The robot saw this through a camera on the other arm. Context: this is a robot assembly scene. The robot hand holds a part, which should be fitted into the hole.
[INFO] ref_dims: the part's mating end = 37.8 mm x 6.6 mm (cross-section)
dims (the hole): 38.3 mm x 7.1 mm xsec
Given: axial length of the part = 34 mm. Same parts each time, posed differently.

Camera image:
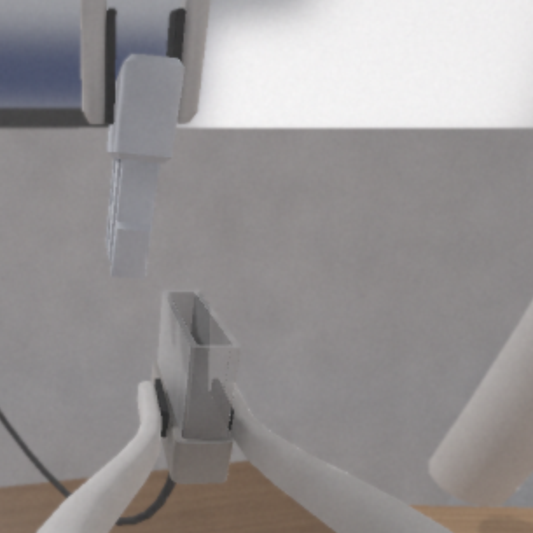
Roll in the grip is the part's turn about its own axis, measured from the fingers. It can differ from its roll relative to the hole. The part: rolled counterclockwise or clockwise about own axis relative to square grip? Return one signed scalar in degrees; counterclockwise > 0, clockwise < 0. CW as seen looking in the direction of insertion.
-2

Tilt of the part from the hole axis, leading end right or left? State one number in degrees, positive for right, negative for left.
-5
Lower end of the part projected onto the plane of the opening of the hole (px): (121, 310)
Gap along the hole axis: 11.8 mm

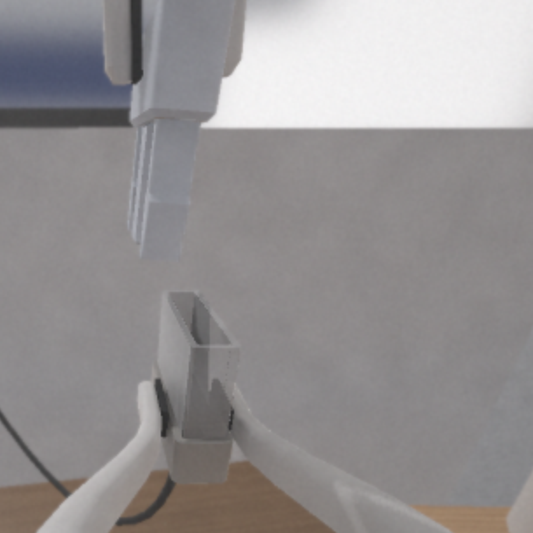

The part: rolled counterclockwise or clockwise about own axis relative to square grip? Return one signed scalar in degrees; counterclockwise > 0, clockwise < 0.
0

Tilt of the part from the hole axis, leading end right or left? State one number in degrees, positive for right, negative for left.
-4
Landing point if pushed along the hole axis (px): (145, 325)
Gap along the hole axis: 17.5 mm

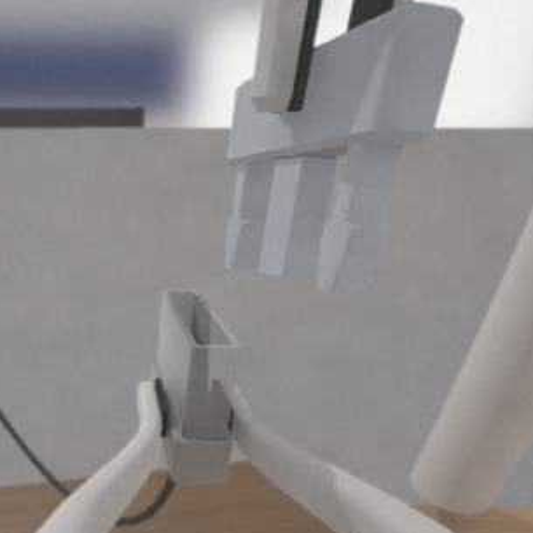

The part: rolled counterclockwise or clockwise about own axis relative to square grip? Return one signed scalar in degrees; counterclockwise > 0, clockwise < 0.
0

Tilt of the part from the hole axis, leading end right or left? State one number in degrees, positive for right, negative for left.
0
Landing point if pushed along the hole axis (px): (271, 341)
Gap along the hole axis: 12.6 mm

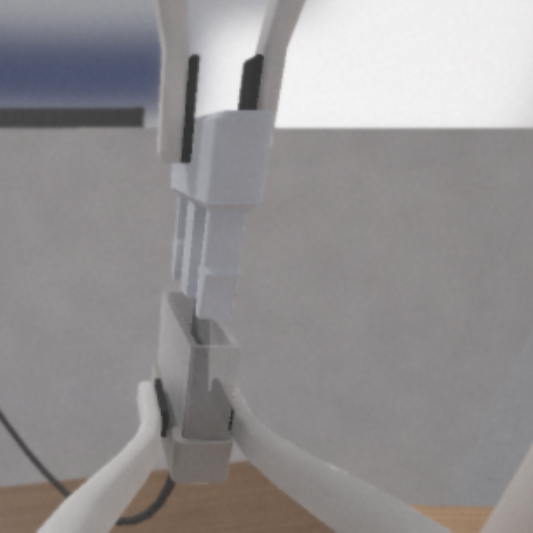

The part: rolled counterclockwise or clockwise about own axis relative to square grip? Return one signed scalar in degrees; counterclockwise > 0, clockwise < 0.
0

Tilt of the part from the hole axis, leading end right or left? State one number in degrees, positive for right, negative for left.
0
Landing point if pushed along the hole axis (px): (195, 314)
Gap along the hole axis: 4.6 mm

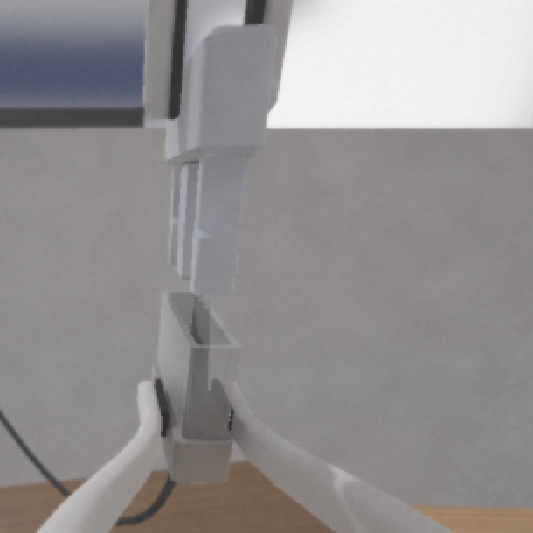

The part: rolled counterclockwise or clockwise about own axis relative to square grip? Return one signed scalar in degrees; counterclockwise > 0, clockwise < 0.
+3

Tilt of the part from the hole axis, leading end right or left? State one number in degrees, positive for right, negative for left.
+2
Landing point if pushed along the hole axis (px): (189, 332)
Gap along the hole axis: 11.8 mm

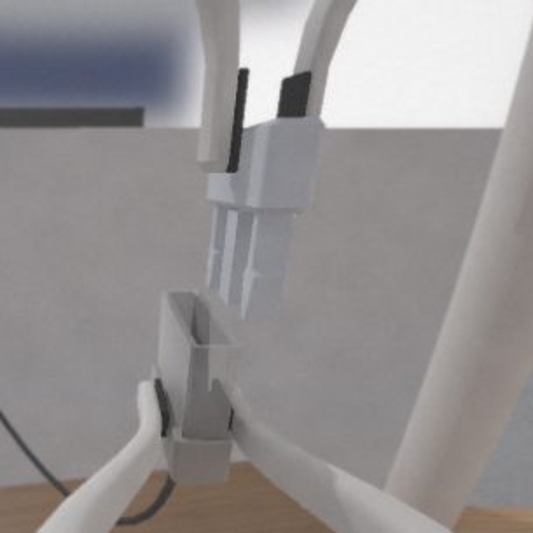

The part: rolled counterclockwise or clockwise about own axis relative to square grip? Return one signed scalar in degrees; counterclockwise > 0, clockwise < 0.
-15

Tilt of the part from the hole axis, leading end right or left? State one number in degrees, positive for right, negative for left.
+1
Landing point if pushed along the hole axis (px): (235, 312)
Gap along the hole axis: 2.8 mm

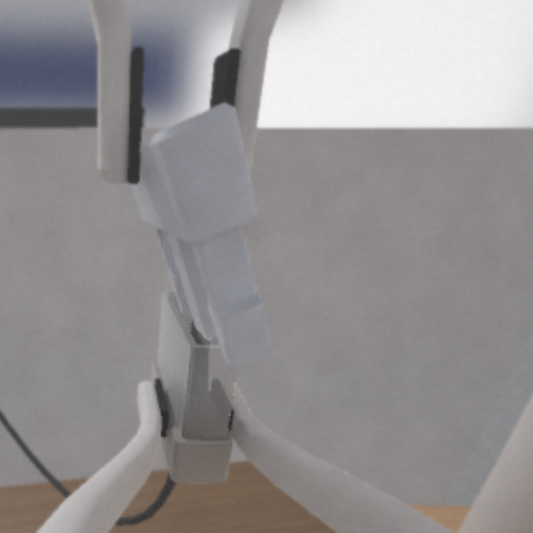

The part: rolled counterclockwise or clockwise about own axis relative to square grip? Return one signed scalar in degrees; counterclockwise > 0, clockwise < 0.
-1

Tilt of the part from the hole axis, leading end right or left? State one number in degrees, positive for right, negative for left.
+21
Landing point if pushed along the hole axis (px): (215, 350)
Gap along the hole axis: 4.2 mm

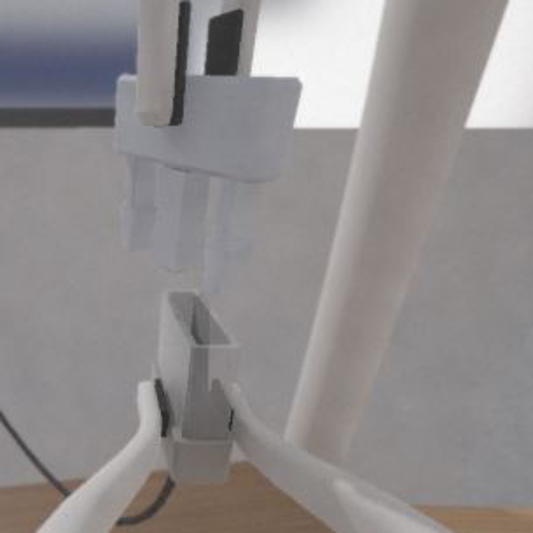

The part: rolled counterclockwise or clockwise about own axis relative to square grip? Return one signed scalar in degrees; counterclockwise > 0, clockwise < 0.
+1

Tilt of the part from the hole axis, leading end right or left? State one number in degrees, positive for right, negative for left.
-2
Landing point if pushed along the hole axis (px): (170, 314)
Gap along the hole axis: 11.0 mm
